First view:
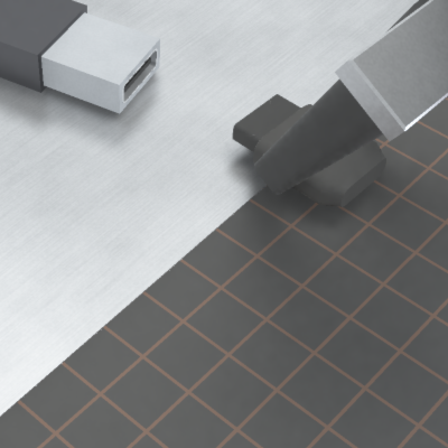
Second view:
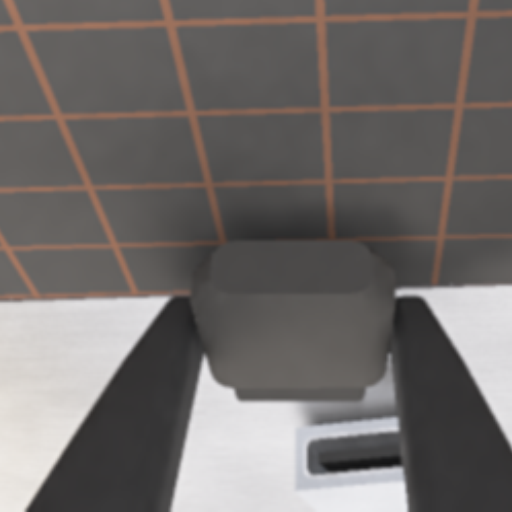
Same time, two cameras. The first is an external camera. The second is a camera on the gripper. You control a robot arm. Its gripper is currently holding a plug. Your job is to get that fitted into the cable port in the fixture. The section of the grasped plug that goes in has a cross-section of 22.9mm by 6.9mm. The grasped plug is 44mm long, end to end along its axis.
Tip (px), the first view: (255, 116)
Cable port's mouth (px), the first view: (140, 75)
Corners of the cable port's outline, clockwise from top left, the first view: (156, 48), (156, 65), (123, 103), (123, 86)
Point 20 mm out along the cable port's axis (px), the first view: (191, 94)
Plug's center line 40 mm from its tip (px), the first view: (354, 176)
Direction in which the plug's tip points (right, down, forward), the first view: [-0.70, -0.54, 0.47]
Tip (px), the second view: (300, 382)
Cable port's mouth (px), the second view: (359, 452)
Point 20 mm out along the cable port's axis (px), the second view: (334, 422)
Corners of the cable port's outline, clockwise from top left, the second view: (306, 439), (411, 428), (414, 466), (306, 476)
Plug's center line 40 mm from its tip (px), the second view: (292, 278)
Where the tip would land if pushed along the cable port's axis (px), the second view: (359, 453)
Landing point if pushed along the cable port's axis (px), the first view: (140, 75)
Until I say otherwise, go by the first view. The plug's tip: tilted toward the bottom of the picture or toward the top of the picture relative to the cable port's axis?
Up
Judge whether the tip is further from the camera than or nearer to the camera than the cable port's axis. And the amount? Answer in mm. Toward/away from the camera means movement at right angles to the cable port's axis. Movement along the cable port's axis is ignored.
0 mm
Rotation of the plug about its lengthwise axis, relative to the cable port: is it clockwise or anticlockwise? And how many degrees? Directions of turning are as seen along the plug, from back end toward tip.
Clockwise, 1°
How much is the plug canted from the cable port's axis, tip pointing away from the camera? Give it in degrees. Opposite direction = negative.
11
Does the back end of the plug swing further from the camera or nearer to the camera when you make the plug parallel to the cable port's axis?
Further
